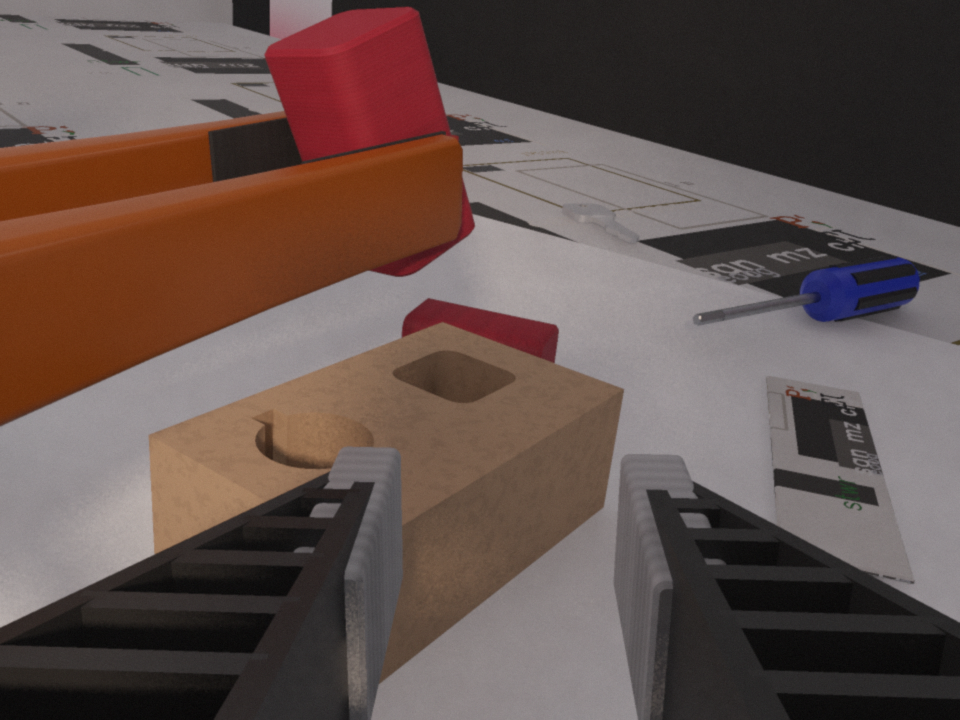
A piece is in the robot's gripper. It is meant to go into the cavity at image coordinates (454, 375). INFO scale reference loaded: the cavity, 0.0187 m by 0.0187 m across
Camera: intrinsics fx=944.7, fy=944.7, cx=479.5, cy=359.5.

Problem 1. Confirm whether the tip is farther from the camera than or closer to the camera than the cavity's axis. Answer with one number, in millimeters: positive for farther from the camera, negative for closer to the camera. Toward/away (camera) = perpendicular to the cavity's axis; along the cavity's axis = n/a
-15
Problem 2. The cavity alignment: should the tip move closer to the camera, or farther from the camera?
Farther
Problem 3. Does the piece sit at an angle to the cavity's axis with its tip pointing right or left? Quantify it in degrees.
19 deg right
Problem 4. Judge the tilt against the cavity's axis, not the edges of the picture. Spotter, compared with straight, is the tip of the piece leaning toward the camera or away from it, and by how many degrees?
Away from the camera, 9°
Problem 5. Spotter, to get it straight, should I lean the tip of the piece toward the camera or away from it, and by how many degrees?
Toward the camera, 9°
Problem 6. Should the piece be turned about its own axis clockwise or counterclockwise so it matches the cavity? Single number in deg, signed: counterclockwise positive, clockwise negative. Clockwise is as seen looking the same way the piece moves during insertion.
+6
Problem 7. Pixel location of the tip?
(407, 246)
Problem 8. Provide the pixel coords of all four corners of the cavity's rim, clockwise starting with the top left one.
(383, 373), (446, 347), (523, 377), (464, 407)
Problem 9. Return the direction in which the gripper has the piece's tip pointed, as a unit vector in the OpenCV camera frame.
[0.24, 0.82, 0.52]
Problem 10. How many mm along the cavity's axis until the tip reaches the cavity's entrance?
29 mm
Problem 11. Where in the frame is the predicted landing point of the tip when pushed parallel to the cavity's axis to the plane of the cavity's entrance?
(396, 407)
